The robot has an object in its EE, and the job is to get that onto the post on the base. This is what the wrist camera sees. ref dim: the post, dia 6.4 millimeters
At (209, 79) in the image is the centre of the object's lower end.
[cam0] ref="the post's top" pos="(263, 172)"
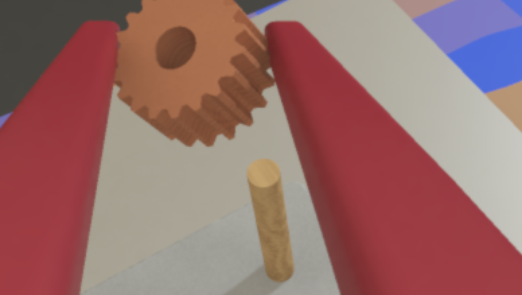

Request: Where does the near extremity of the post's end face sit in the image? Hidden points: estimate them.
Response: (266, 186)
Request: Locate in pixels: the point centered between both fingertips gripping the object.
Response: (192, 36)
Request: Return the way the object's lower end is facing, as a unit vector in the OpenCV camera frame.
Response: [0.45, 0.43, 0.78]
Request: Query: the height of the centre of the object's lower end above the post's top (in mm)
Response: 41.1
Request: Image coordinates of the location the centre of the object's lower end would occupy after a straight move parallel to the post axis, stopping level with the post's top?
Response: (239, 214)
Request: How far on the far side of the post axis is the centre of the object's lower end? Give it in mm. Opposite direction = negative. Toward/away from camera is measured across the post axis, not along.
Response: -8.0
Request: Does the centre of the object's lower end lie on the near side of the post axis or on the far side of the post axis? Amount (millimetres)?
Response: 8.0 mm to the near side
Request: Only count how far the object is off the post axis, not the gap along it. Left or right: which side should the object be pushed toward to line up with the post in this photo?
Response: right
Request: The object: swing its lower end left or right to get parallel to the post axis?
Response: Left
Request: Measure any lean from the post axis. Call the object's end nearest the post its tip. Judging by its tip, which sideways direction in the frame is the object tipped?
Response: Right
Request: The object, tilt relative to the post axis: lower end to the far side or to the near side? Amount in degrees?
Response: 10° to the far side
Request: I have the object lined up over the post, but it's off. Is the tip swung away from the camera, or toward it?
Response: Away from the camera.
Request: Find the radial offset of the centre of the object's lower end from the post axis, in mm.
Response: 10.0
